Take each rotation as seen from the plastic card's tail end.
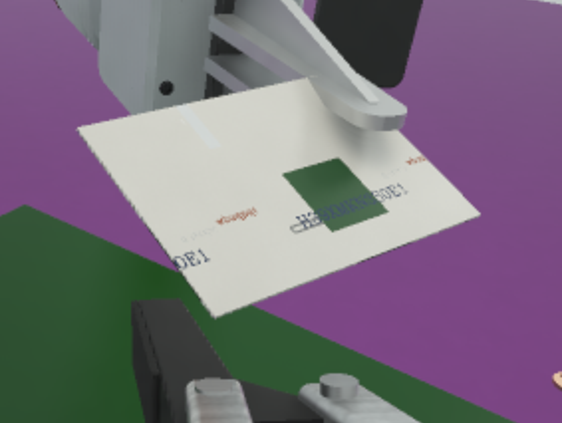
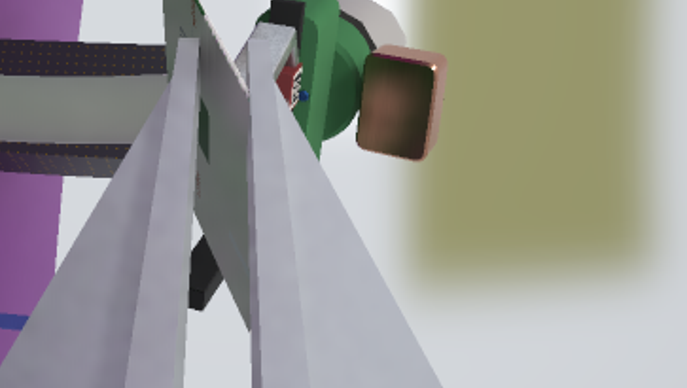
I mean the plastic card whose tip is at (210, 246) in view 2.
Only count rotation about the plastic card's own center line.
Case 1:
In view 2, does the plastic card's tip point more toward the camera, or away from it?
Away
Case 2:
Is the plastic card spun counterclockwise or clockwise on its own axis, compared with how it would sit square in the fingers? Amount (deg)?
Counterclockwise, 23°
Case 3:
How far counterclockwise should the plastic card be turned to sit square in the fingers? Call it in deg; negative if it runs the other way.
-23
